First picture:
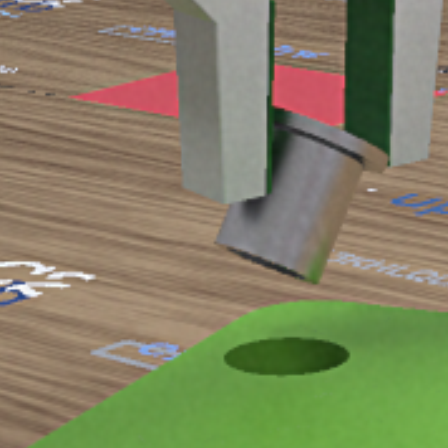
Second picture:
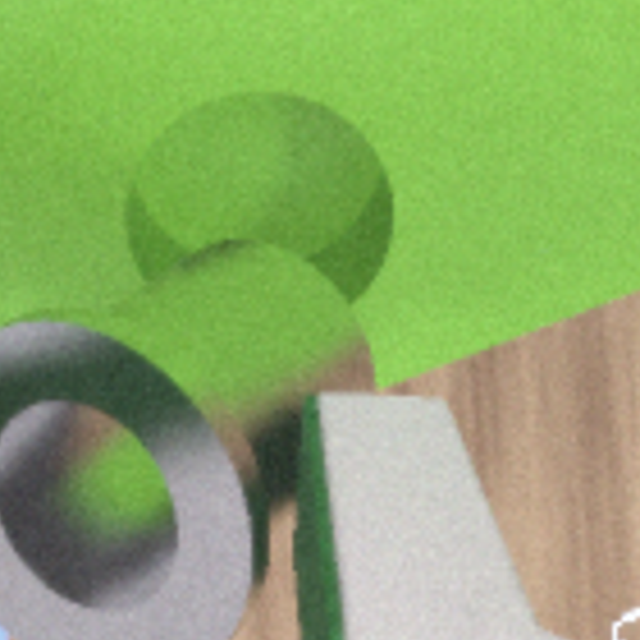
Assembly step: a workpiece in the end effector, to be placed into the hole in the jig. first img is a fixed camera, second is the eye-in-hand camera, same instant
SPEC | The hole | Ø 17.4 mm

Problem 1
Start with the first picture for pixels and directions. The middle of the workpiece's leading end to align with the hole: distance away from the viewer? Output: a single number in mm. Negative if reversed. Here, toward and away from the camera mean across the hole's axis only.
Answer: -3
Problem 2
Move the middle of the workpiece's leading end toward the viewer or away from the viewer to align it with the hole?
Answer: toward
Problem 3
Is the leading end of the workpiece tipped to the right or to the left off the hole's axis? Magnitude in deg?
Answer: left, 23°
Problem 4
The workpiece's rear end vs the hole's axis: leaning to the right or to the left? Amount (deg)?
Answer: right, 23°
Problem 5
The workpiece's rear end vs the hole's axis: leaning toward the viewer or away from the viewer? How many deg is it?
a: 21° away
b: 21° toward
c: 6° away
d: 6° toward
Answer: a
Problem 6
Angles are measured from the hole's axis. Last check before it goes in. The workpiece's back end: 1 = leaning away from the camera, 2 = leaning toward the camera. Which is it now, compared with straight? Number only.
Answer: 1
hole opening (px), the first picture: [286, 356]
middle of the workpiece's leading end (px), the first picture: [266, 263]
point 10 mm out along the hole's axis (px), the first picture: [284, 286]
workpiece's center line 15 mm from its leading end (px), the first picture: [306, 162]
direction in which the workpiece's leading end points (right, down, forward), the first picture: [-0.37, 0.92, -0.13]
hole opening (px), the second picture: [260, 217]
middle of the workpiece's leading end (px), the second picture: [261, 362]
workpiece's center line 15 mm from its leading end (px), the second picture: [129, 468]
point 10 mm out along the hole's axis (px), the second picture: [263, 286]
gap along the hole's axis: 12 mm
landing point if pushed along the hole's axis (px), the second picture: [257, 272]
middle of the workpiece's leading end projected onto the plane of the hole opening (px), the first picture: [269, 350]
